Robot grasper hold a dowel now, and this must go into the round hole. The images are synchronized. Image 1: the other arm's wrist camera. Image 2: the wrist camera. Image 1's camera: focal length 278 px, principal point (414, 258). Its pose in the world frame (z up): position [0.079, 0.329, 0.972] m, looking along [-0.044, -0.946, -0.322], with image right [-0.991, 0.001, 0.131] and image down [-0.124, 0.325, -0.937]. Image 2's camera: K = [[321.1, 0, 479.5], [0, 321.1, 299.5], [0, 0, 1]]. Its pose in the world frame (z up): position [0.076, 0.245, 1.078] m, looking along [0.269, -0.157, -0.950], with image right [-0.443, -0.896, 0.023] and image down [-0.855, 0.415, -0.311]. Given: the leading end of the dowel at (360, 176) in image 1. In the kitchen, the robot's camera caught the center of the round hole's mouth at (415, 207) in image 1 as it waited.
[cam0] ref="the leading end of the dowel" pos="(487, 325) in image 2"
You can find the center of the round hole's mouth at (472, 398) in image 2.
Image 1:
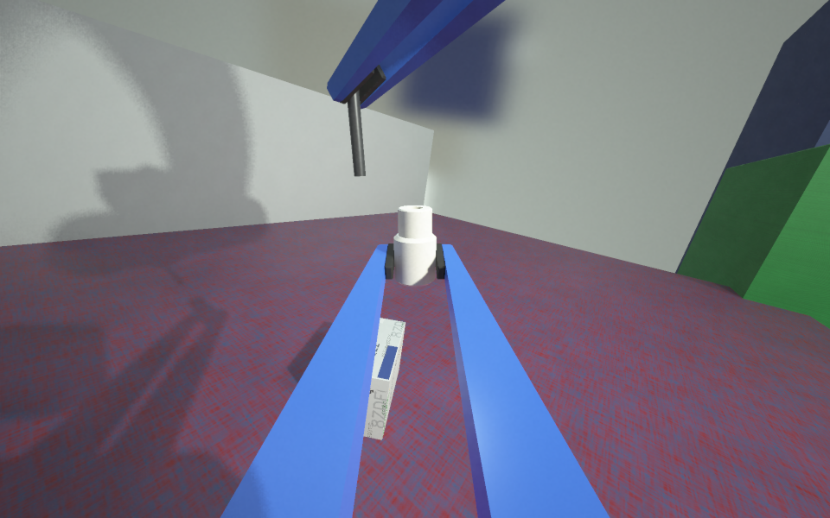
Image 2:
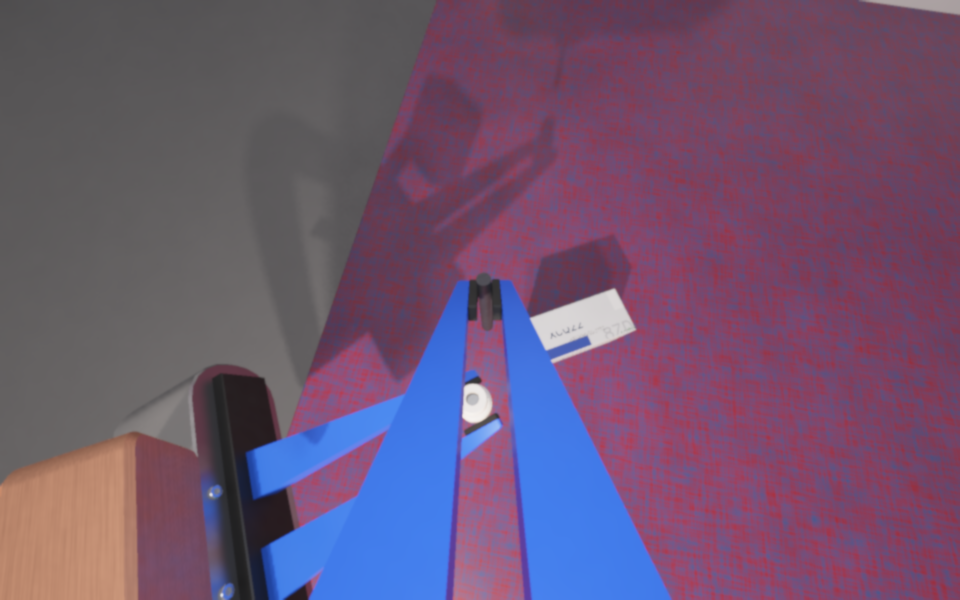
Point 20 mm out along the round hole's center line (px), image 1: (415, 136)
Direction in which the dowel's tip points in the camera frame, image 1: [0.03, 0.94, 0.33]
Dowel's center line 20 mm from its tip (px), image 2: (485, 301)
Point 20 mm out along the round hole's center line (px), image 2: (468, 389)
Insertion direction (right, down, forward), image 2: [0.04, 0.42, 0.91]
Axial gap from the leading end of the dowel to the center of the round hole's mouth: 9 mm
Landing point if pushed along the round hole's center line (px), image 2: (487, 333)
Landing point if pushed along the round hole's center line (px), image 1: (361, 200)

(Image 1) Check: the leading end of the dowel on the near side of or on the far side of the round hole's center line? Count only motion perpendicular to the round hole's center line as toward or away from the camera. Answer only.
Far side

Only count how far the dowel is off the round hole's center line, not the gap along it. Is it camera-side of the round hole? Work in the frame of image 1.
No.

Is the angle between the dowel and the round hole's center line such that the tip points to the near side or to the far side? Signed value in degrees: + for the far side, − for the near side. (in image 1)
0

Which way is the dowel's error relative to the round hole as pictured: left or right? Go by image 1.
Left

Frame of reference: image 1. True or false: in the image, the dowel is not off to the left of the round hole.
False

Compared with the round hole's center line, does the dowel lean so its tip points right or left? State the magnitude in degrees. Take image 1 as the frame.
1° right
